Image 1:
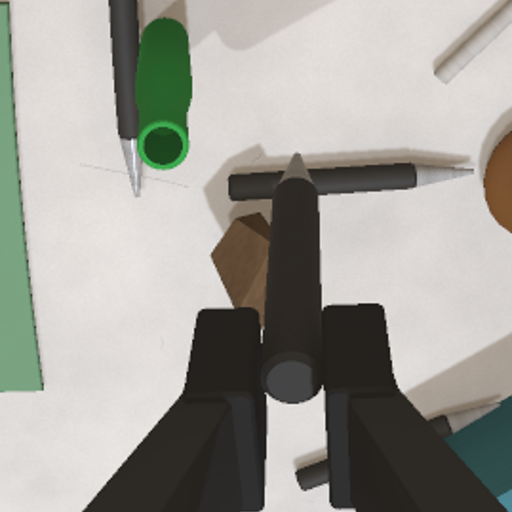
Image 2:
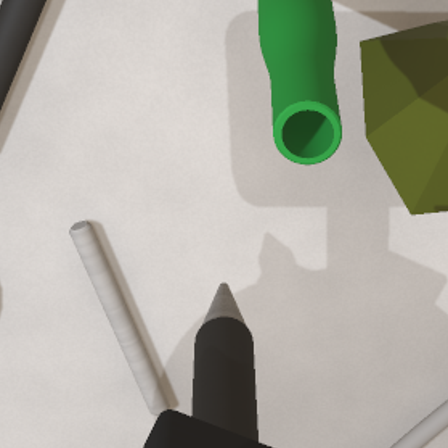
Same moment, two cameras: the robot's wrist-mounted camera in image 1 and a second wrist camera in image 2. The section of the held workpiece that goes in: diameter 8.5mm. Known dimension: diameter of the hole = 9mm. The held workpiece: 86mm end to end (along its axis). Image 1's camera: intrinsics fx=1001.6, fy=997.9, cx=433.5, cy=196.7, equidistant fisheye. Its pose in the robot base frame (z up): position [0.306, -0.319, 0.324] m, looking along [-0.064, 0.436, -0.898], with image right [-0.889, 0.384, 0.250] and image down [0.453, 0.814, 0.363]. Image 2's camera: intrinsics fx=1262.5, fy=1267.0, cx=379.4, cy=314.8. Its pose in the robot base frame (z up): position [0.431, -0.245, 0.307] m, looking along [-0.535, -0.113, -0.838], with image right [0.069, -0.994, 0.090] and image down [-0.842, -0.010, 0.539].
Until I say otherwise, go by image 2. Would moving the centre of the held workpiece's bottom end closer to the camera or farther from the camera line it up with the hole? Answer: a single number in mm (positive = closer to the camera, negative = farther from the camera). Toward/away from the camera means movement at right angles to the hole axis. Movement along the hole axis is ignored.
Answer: 25.3
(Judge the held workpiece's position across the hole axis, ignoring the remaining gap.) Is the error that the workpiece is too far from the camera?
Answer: Yes
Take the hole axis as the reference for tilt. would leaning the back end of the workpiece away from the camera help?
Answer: yes
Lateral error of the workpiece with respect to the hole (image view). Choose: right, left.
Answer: Left
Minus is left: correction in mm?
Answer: 15.2 mm
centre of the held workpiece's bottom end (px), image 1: (297, 156)
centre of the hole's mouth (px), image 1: (163, 145)
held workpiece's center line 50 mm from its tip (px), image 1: (294, 262)
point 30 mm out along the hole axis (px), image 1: (162, 194)
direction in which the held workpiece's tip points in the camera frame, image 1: [-0.11, -0.41, 0.90]
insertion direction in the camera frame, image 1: [-0.25, -0.36, 0.90]
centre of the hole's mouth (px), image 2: (307, 134)
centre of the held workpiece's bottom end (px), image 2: (223, 287)
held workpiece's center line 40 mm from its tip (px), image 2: (224, 394)
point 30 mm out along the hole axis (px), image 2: (316, 218)
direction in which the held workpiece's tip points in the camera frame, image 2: [-0.11, -0.41, 0.90]
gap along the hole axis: 7.6 mm
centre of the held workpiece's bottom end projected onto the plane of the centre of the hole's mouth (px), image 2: (224, 265)
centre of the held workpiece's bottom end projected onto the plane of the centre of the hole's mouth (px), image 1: (292, 145)
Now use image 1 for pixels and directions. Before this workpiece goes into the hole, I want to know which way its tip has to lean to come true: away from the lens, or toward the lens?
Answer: Away from the lens
